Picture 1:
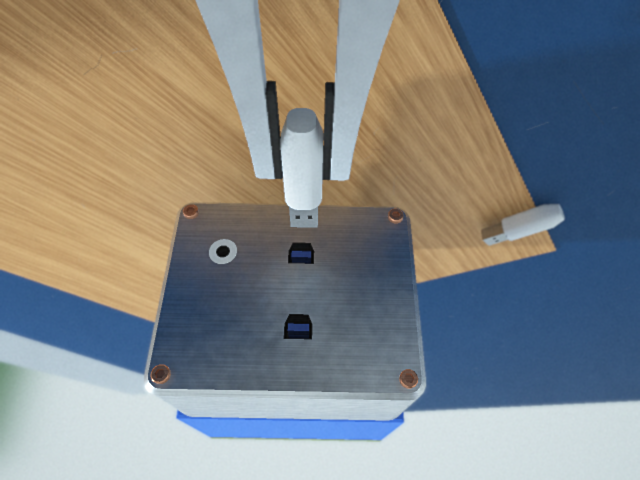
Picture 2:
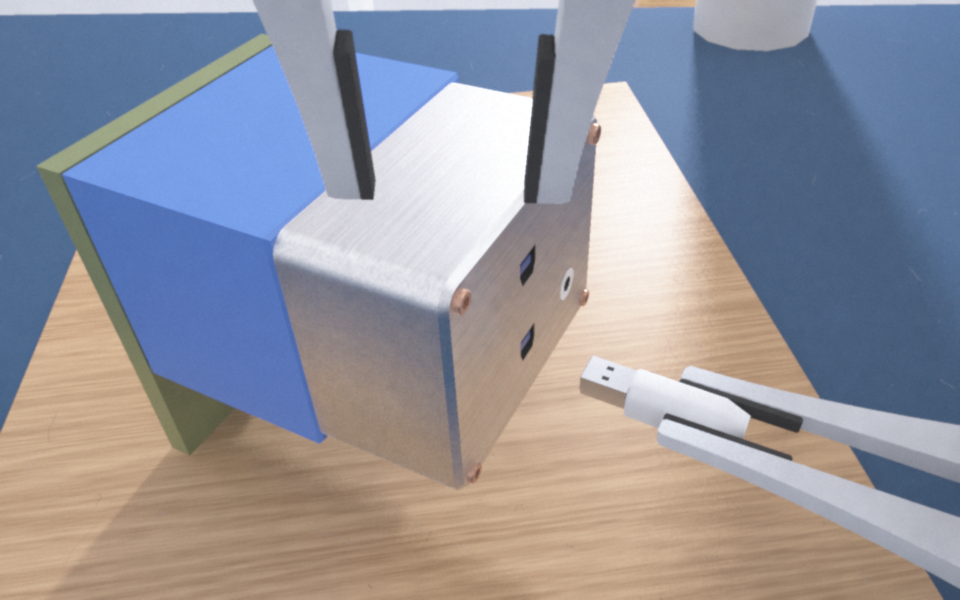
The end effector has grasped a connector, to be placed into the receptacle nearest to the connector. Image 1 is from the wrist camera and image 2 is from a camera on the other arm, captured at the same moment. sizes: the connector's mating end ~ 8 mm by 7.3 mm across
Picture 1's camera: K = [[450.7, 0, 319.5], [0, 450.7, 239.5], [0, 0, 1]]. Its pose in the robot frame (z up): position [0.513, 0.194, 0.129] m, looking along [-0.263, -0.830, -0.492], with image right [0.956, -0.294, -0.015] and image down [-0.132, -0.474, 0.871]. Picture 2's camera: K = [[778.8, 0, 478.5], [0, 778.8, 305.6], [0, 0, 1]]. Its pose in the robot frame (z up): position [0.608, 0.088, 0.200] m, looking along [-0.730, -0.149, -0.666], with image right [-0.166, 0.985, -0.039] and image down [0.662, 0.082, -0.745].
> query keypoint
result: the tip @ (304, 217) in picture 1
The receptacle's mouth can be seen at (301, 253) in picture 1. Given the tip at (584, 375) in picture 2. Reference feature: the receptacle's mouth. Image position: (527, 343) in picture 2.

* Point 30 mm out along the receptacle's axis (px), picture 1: (298, 201)
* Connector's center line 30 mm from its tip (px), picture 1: (302, 149)
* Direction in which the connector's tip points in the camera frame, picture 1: [-0.01, 0.51, 0.86]
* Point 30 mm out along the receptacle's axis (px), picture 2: (640, 380)
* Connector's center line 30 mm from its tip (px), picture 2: (704, 417)
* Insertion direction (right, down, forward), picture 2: [-0.89, -0.28, 0.37]
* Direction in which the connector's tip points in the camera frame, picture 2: [-0.89, -0.30, 0.35]
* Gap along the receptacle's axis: 16 mm
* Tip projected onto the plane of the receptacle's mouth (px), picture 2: (525, 355)
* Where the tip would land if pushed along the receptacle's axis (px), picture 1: (305, 243)
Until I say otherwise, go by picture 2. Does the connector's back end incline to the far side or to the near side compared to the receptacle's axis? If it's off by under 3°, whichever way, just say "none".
none
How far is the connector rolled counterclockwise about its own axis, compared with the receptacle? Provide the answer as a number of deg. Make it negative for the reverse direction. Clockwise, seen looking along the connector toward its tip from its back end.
0.0
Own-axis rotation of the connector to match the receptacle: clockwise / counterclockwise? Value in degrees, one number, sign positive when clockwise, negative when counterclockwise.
0.0
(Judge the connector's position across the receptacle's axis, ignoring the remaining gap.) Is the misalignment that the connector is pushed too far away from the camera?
Yes
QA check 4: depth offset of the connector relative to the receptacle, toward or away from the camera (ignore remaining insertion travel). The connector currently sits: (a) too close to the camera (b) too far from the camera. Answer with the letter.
b
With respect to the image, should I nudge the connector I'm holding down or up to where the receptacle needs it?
up
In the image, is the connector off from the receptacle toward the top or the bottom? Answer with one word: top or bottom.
bottom
